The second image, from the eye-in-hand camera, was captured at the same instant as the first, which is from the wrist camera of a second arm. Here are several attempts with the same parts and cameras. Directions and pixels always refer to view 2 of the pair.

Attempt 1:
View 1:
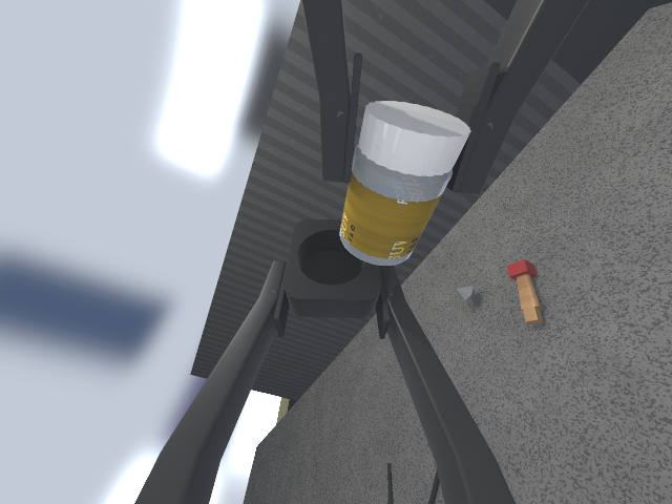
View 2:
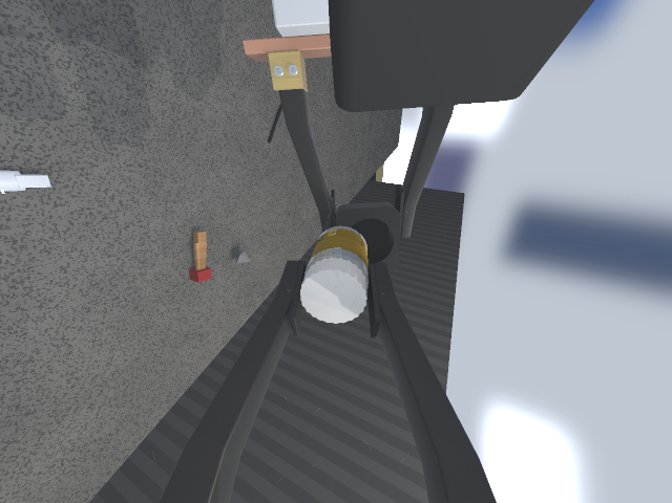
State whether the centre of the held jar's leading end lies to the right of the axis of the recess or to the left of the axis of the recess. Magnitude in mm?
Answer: Left, 21 mm
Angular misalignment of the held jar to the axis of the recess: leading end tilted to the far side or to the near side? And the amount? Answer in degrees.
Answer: Near side, 5.2°
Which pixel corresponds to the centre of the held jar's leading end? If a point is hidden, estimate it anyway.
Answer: (341, 248)
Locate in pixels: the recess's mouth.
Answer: (369, 242)
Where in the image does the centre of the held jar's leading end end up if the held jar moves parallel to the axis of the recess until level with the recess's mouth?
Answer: (341, 242)
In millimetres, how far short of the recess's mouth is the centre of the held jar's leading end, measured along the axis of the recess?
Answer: 14 mm

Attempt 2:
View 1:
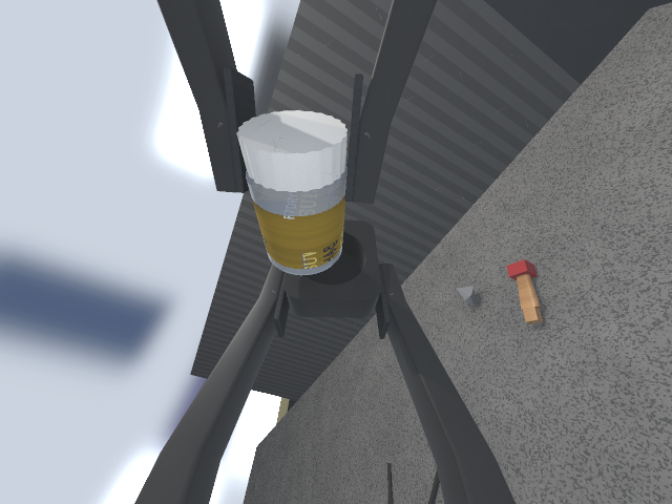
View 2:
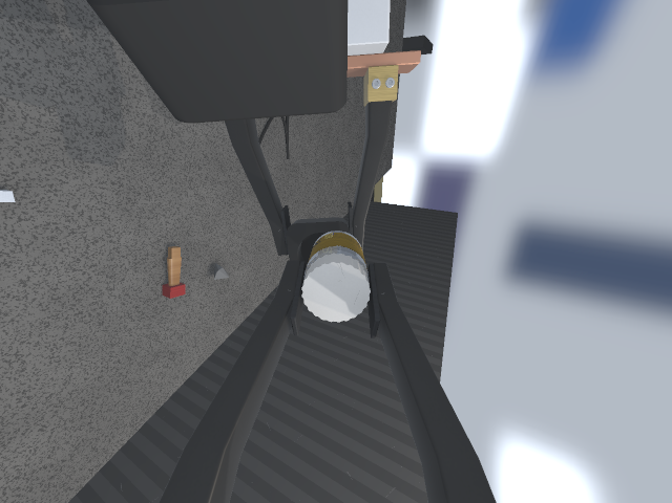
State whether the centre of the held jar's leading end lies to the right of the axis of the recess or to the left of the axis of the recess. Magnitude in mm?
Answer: Right, 12 mm
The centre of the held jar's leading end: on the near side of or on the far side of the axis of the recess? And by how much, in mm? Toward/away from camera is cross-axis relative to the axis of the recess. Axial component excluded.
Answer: Near side, 7 mm
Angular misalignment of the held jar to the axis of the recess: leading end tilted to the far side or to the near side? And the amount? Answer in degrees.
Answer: Near side, 3.8°
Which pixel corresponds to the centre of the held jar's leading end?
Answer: (337, 254)
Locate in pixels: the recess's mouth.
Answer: (321, 256)
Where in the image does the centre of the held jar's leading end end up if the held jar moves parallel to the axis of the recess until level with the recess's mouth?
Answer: (337, 249)
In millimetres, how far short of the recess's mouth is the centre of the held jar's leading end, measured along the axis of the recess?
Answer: 11 mm

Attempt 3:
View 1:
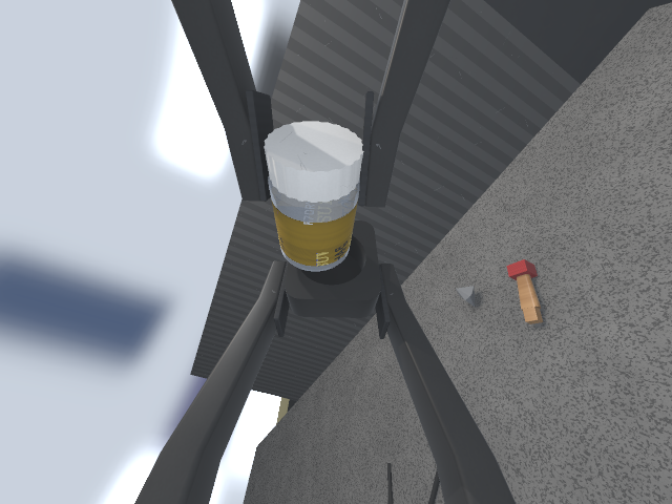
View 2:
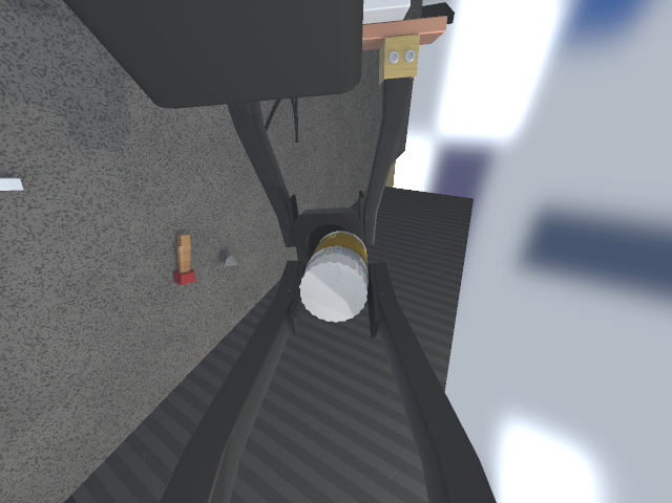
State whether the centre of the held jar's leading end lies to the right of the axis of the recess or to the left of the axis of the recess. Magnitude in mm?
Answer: Right, 9 mm
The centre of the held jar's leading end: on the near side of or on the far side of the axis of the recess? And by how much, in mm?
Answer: Far side, 1 mm
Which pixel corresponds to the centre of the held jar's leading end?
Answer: (341, 254)
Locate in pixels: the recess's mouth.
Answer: (329, 249)
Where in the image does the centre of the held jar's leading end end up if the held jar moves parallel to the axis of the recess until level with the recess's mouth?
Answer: (341, 252)
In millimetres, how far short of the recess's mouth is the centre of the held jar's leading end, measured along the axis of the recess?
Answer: 5 mm

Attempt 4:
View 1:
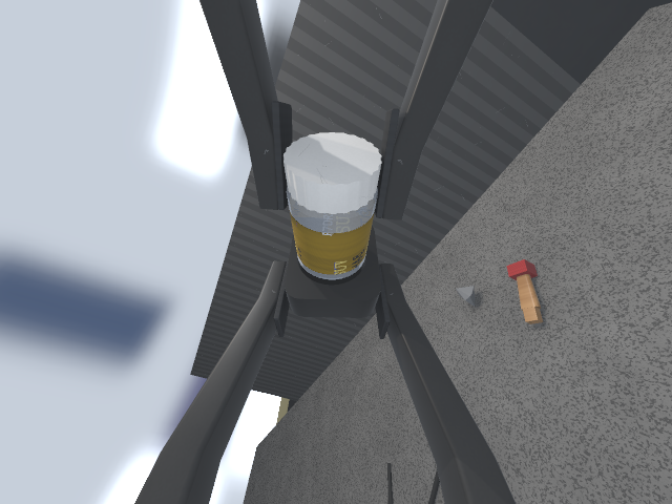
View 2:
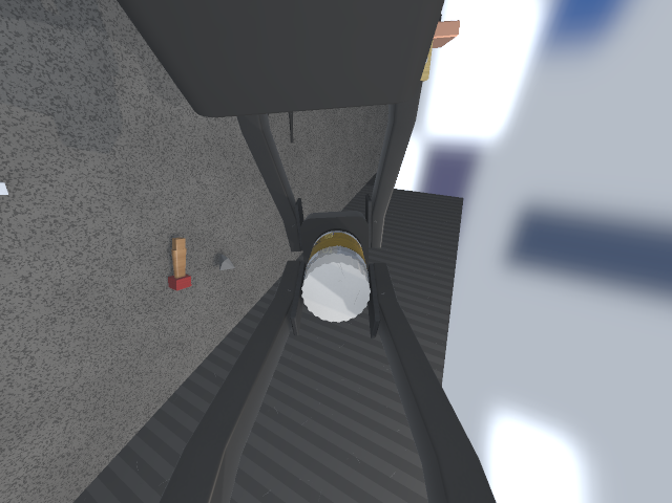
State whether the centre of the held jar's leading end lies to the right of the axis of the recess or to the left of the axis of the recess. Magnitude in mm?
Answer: 0 mm
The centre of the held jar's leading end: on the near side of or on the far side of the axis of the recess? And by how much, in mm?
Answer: 0 mm
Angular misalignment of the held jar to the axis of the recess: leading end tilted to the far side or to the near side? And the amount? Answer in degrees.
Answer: 0.0°
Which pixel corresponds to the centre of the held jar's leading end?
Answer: (337, 254)
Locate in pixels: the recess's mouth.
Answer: (337, 253)
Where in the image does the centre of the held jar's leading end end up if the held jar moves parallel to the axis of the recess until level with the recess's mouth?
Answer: (337, 253)
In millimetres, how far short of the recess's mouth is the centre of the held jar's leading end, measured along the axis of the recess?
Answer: 2 mm
